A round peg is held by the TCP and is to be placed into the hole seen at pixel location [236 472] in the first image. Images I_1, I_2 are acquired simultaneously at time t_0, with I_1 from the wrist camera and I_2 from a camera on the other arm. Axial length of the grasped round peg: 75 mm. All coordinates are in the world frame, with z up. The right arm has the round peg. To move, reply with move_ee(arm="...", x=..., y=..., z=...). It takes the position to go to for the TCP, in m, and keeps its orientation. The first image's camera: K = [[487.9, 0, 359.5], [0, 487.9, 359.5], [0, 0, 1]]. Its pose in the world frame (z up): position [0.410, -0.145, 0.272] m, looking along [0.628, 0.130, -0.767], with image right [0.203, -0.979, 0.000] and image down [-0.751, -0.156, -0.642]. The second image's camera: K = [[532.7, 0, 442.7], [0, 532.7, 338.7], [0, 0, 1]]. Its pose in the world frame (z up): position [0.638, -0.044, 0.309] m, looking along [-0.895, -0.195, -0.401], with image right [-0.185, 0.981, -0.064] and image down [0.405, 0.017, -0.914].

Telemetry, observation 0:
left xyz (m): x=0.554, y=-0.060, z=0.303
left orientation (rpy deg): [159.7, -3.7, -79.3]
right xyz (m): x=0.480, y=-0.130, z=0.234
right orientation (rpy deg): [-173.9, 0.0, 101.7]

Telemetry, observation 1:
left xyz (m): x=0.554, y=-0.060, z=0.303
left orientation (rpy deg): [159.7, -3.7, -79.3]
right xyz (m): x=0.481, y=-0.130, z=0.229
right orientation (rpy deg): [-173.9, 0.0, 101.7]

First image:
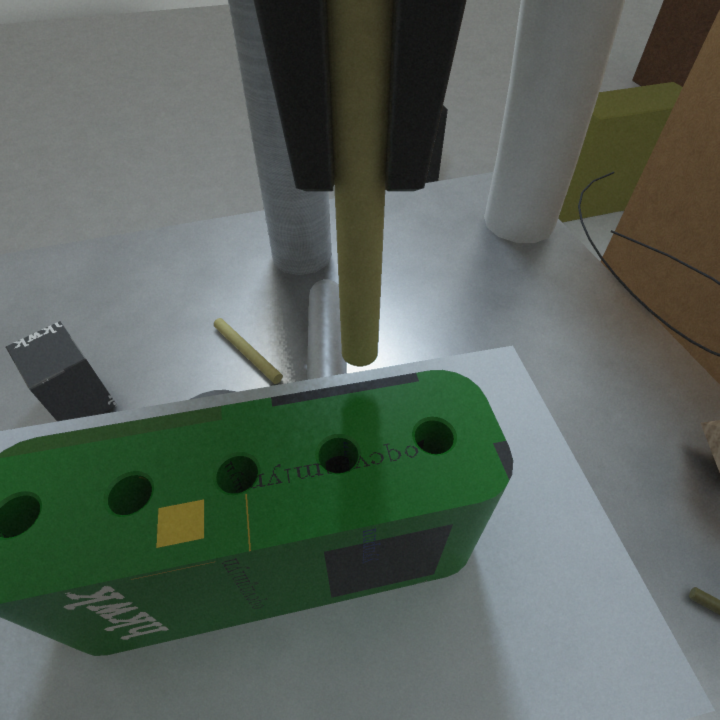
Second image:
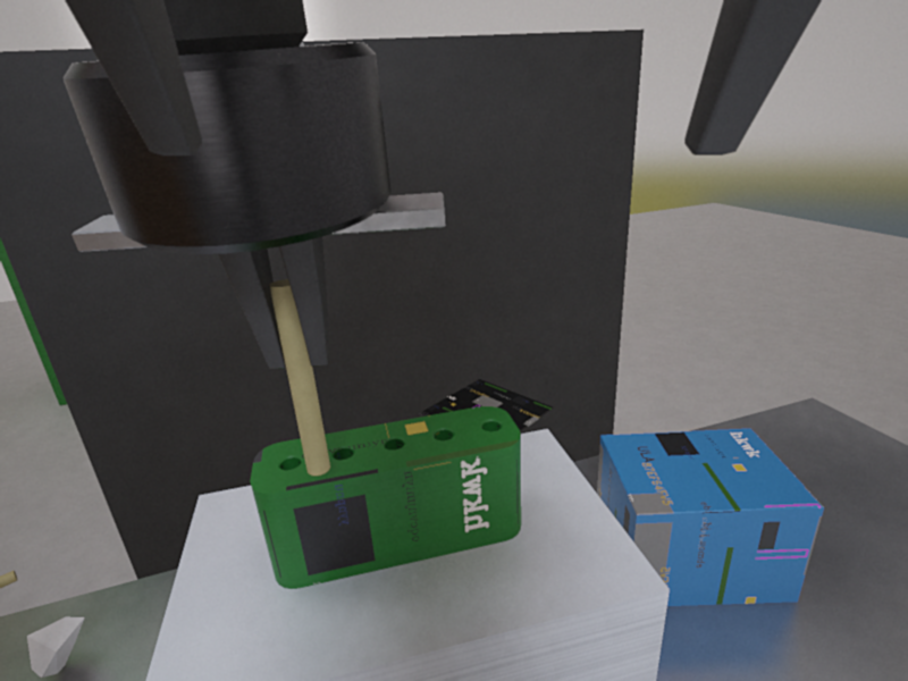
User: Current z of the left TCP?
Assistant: 0.303
